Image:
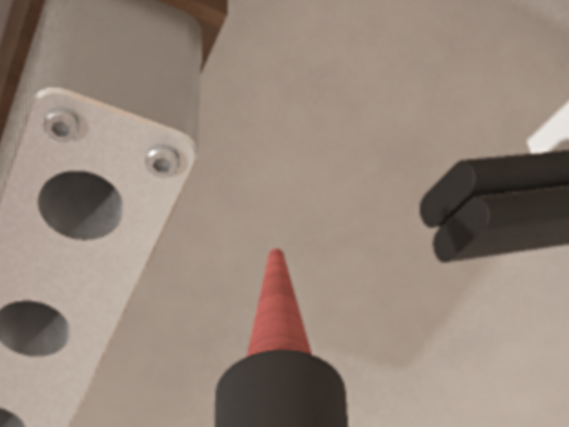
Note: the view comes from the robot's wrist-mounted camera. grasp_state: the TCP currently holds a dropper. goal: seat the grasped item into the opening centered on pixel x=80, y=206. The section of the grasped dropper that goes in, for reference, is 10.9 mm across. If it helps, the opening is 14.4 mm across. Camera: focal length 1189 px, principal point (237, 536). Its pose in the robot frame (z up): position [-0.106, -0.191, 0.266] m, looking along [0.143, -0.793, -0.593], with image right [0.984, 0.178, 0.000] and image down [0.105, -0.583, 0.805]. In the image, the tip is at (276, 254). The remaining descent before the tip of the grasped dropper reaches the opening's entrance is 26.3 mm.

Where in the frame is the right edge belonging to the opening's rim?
(124, 209)

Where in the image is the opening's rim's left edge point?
(37, 203)

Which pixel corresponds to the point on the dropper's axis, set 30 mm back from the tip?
(280, 406)

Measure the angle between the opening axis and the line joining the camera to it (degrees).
38.7 degrees

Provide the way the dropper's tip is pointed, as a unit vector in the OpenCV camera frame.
[0.00, -0.81, 0.59]

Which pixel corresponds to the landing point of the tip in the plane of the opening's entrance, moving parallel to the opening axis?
(273, 144)

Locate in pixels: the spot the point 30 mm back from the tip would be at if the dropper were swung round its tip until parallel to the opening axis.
(280, 406)

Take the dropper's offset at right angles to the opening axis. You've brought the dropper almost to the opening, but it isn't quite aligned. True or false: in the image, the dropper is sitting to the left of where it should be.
False

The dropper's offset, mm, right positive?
31 mm

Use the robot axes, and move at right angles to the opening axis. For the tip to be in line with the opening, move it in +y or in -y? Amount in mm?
-y, 18 mm

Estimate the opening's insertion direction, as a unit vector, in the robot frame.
[0.00, 0.00, -1.00]

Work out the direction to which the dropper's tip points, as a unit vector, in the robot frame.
[0.00, 0.00, -1.00]

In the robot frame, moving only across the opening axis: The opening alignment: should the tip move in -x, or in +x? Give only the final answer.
-x

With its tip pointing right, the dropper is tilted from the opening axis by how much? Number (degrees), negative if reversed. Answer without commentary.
0.0

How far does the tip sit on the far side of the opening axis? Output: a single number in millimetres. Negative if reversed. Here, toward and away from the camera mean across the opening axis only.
-15

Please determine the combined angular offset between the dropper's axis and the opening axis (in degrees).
0.0 degrees
